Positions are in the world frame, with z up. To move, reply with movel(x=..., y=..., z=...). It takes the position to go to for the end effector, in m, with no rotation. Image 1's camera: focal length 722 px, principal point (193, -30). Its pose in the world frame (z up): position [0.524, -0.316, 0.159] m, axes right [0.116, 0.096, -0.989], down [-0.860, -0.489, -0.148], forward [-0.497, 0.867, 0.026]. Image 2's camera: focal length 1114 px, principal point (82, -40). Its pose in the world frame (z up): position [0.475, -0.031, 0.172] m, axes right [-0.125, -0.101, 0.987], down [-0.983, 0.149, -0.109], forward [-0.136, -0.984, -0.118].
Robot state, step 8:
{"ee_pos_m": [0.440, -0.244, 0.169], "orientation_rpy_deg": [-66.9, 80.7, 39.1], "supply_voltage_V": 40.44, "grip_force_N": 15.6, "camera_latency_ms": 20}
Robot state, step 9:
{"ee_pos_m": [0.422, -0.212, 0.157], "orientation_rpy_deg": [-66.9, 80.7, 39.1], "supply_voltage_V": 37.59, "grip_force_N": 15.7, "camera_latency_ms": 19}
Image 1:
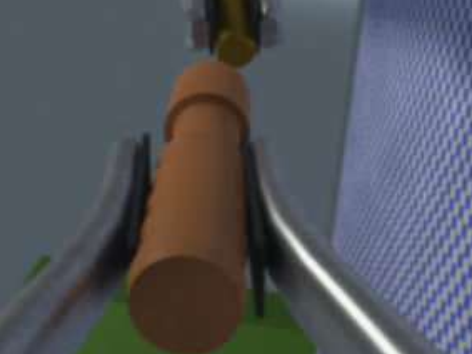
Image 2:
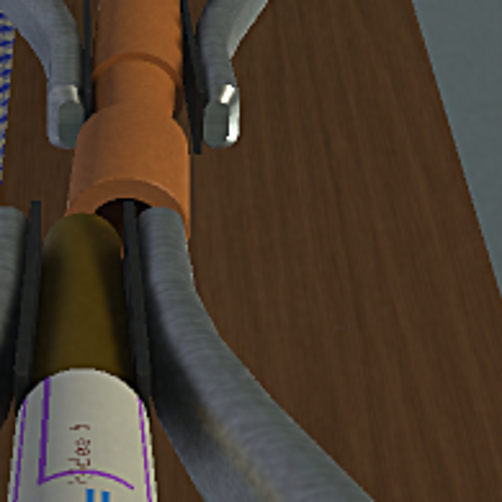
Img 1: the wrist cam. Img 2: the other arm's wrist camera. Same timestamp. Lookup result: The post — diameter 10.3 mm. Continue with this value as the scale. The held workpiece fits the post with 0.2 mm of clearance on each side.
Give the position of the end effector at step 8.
[0.440, -0.244, 0.169]

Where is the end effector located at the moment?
[0.422, -0.212, 0.157]

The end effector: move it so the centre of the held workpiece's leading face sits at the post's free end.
movel(x=0.425, y=-0.198, z=0.152)
